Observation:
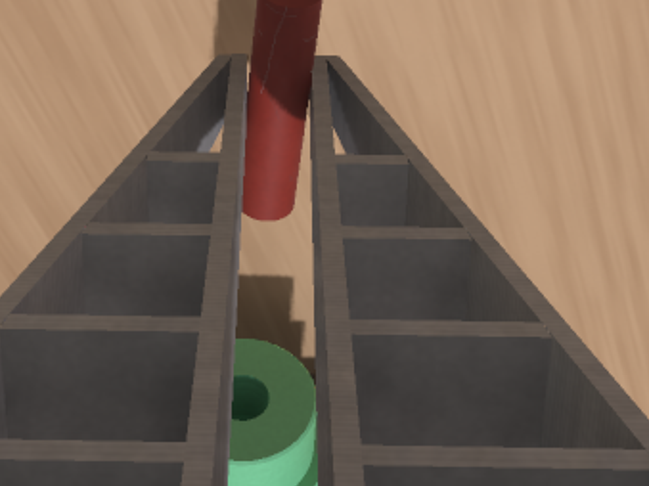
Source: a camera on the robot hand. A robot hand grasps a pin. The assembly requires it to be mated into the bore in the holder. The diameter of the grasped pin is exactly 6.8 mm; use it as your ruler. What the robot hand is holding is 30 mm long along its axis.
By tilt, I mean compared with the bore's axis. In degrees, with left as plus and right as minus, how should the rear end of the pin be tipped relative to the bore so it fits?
+4°
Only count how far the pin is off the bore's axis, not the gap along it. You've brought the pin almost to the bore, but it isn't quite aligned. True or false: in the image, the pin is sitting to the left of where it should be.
False
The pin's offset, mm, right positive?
2 mm
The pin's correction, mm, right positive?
-2 mm
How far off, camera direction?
2 mm too close to the camera.
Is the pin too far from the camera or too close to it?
Too close to the camera, by 2 mm.
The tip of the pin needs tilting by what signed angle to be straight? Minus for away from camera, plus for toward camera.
-4°
